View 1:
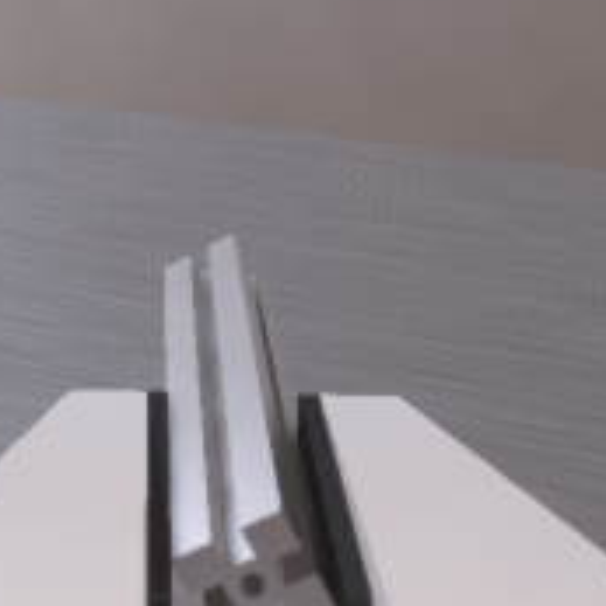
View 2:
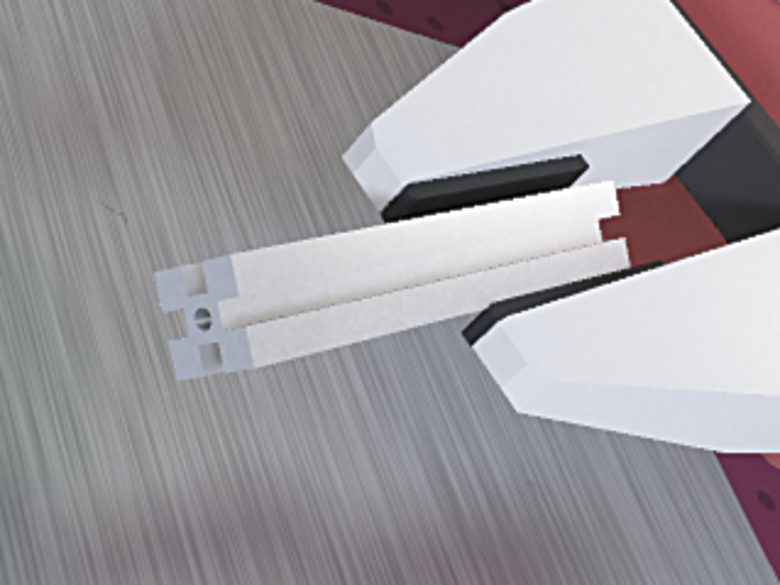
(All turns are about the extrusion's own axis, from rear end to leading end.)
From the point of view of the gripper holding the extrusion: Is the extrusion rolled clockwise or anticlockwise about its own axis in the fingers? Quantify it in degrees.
Anticlockwise, 28 degrees

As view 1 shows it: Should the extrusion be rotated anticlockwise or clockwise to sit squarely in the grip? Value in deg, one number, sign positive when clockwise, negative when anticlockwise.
+28

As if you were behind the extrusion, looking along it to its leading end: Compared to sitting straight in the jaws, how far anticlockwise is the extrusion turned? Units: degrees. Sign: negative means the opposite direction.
+28

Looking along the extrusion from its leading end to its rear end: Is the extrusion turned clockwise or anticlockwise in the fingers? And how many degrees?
Clockwise, 28 degrees
